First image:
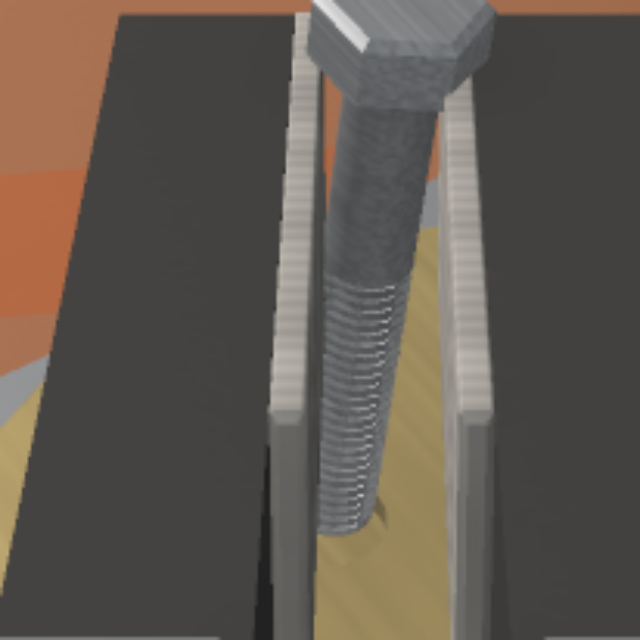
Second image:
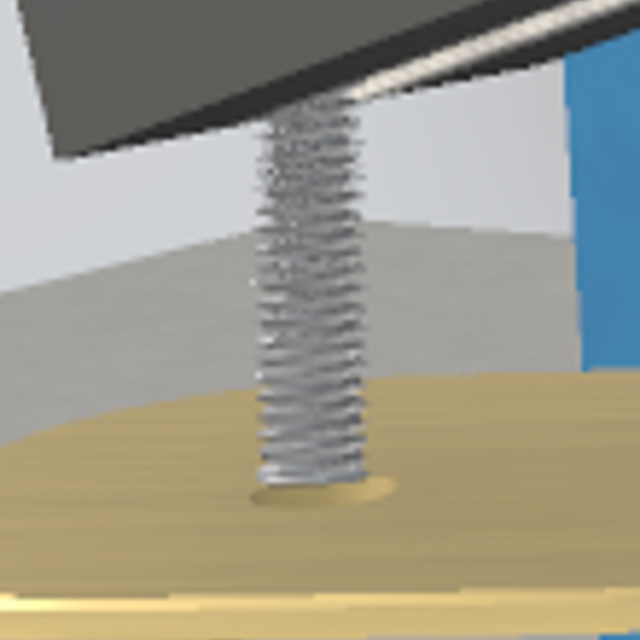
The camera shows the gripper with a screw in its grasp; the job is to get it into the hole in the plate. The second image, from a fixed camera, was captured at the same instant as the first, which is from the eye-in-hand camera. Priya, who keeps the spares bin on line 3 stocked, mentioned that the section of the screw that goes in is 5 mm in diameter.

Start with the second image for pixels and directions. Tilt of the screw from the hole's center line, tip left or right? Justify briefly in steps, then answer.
Tip at [313, 480]
10 mm back along its center line: [310, 246]
If it were straight, that would be at [297, 250]
The difference has a component of 12.9 px right
At about 23.42 px/mm, that's 12.9 / 23.42 = 0.6 mm
Its upper end leans asin(0.6 / 10) = 3° that way, so its tip points left
So: left

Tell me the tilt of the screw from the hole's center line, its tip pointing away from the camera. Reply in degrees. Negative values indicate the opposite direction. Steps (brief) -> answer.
If it were straight, the screw would be seen about 78° from end-on
It's seen about 85° from end-on
Its upper end leans 85 - 78 = 7° away from the camera, so its tip points towards the camera
So: -7

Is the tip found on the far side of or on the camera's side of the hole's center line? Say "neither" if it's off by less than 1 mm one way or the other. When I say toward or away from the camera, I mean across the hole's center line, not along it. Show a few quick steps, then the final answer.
The second image: tip at [313, 480], hole at [324, 491]
The first image: tip at [330, 506], hole at [330, 520]
Let g be the gap along the axis, d the offset away from the second image's camera, and s the offset to the right in the second image
s ≈ -0.5 mm
In the second image it looks 0.5 mm out along the axis: 0.98 g + 0.2 d = 0.5
In the first image it looks 0.0 mm across the axis (right is positive): 0.64 d + 0.77 s = 0.0
Solving: g = 0.4 mm, d = 0.6 mm
So: neither
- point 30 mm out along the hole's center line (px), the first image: [322, 133]
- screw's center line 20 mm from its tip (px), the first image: [369, 246]
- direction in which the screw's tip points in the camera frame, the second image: [0.02, 1.00, -0.09]
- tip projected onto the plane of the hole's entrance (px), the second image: [313, 490]
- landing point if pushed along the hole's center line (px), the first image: [330, 511]

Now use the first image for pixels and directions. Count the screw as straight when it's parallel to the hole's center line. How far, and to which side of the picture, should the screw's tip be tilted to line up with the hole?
7° to the right

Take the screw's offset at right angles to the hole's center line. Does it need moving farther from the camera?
No.

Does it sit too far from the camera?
Yes.
